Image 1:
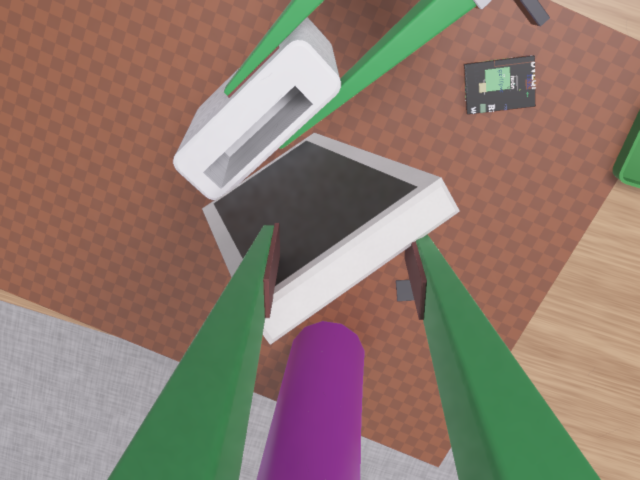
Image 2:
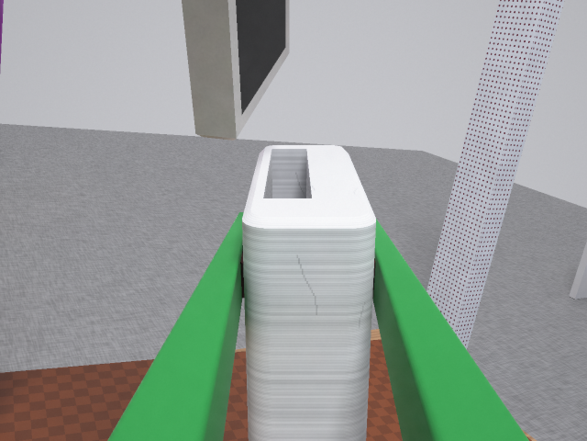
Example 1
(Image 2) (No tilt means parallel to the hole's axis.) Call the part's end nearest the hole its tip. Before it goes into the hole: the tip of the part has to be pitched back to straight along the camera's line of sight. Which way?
Toward the lens
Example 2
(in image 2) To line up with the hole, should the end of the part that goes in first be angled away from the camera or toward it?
toward
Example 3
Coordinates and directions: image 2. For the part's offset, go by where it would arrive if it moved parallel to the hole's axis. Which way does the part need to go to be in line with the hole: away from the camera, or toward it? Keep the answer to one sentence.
It needs to go toward the camera.
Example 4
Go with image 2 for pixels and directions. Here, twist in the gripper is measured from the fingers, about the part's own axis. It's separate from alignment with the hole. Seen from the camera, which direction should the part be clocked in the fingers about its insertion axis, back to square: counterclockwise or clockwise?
clockwise
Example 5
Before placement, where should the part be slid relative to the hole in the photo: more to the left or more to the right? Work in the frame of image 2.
It should be slid more to the right.
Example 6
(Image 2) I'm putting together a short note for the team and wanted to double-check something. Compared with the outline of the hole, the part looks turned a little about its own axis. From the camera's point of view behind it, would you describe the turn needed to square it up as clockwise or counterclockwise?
Counterclockwise
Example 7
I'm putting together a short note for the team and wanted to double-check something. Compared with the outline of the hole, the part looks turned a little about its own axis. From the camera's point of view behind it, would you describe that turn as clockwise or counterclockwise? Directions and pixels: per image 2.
Clockwise
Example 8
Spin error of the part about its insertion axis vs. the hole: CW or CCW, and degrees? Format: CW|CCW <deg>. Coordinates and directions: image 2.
CW 12
